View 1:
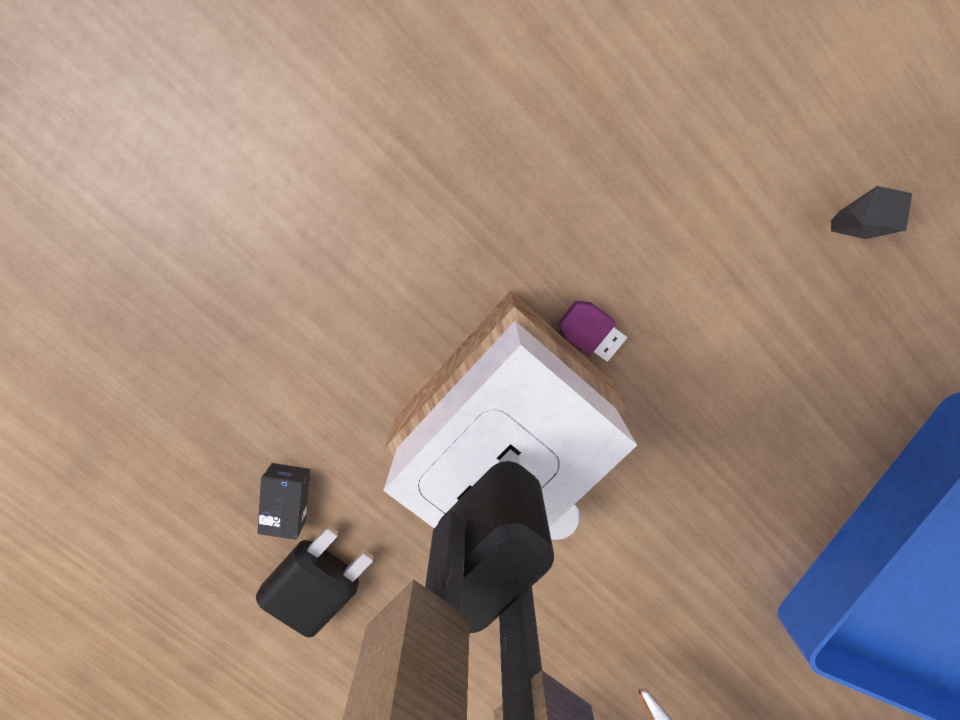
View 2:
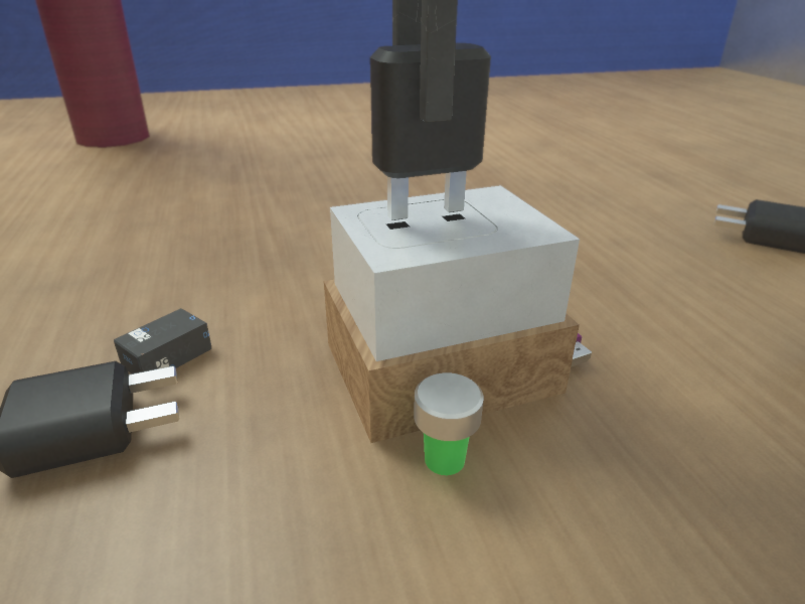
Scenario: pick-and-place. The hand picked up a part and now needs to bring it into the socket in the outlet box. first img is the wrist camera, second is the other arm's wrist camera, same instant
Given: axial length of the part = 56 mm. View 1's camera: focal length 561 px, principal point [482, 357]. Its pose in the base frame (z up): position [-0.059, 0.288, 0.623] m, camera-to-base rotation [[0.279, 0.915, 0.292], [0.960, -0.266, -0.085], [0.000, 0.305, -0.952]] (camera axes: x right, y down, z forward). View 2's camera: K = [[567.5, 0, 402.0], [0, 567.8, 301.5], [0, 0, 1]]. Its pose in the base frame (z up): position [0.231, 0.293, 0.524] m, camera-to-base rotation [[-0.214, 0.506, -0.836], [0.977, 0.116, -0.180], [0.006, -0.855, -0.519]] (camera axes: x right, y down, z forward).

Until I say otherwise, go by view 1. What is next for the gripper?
It's lined up and straight, so guide it straight in.

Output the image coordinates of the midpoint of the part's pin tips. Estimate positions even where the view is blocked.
[487, 478]

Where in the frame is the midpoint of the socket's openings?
[488, 475]

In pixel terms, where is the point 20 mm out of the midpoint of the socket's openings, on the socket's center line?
[489, 506]

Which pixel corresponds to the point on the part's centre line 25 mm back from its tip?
[488, 519]

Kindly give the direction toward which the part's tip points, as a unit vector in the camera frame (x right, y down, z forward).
[0.00, -0.30, 0.95]

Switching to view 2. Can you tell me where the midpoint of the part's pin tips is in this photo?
[426, 214]

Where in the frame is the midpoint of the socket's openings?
[426, 221]

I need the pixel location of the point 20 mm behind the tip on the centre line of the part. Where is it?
[427, 160]

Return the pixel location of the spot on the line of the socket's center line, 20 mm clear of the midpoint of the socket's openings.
[427, 168]

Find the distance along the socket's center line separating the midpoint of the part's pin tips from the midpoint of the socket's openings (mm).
3

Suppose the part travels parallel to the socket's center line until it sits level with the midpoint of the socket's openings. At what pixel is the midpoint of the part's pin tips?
[426, 220]

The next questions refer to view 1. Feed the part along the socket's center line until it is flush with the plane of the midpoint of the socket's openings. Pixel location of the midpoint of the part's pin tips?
[487, 475]
